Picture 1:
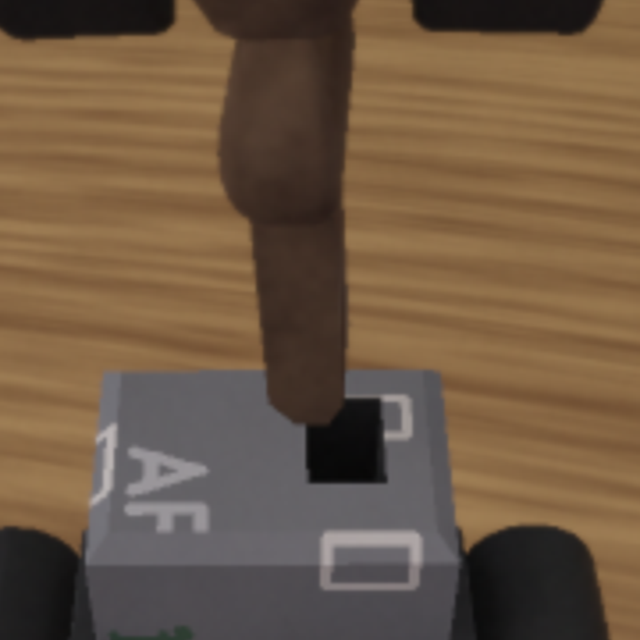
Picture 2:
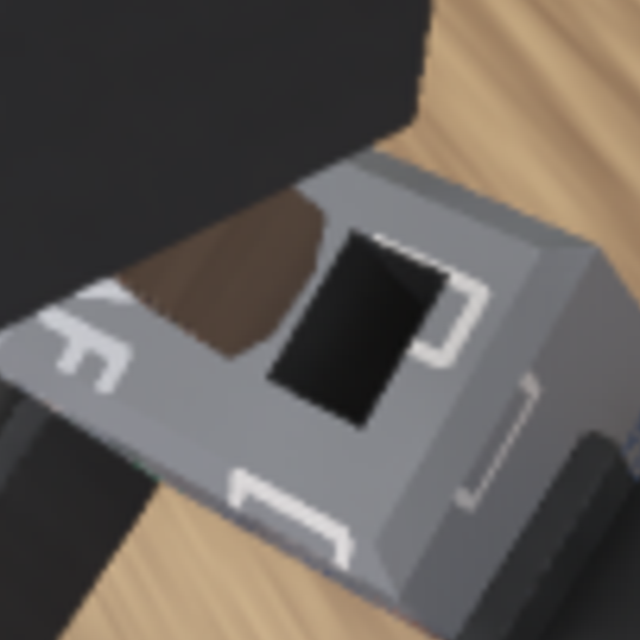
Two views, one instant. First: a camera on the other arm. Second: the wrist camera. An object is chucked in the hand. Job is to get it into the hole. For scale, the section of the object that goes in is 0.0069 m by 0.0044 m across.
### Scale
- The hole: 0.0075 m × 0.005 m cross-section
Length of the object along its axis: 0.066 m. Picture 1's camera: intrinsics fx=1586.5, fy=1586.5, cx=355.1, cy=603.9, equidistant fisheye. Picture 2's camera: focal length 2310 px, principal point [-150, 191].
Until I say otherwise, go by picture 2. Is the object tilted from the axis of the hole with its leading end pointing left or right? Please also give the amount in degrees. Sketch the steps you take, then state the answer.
Leading end at [274, 295]
10 mm back along its center line: [170, 206]
If it were straight, that would be at [185, 212]
The difference has a component of 14.7 px left
At about 25.09 px/mm, that's 14.7 / 25.09 = 0.6 mm
Its rear end leans asin(0.6 / 10) = 3° that way, so its leading end points right
Answer: 3° right

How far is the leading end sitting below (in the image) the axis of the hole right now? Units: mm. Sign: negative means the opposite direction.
-0.6

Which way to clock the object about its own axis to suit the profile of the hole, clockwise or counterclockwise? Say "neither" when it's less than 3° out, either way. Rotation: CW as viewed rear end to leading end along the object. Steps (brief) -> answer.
Across its leading end, its midline runs from [253, 327] to [296, 264]
Matched to the hole, that would run from [255, 328] to [293, 262]
So it's rolled about 5° clockwise
Answer: counterclockwise

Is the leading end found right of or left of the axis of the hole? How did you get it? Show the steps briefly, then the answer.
Leading end at [274, 295], hole at [357, 327]
Gap along the axis ≈ 3.9 mm
Pushed straight in, it lands at [305, 324]
Its miss has a component of 51.3 px left
Scale that way ≈ 23.05 px/mm
Offset = 51.3 / 23.05 = 2.2 mm
Answer: left

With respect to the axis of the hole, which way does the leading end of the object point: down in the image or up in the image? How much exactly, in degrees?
2° down
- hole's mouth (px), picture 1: [345, 439]
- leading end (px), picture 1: [313, 406]
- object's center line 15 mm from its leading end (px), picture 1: [299, 217]
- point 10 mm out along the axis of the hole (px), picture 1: [350, 324]
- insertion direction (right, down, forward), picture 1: [-0.04, 0.60, 0.80]
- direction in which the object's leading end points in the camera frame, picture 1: [0.03, 0.60, 0.80]
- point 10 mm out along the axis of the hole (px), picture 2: [277, 249]
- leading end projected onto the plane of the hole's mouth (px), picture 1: [311, 448]

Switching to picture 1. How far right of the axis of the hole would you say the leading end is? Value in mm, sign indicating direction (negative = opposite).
-2.1

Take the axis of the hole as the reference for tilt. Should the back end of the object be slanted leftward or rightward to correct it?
It should be slanted rightward.

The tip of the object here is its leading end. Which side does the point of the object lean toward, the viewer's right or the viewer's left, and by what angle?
The viewer's right, 4°
